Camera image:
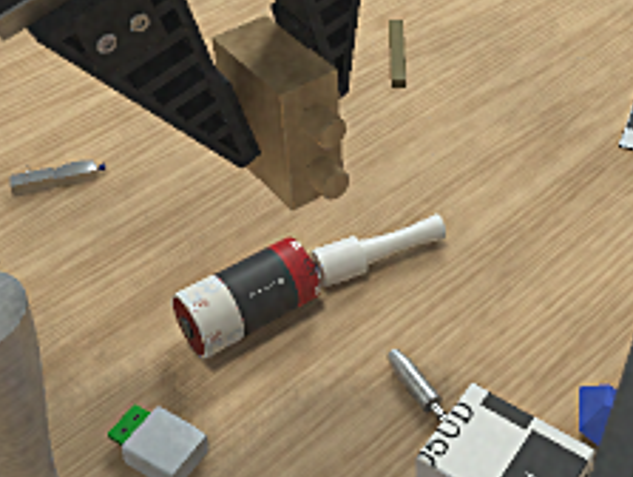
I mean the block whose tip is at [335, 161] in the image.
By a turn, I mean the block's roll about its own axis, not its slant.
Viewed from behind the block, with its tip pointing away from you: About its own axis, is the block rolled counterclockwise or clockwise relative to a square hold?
Counterclockwise
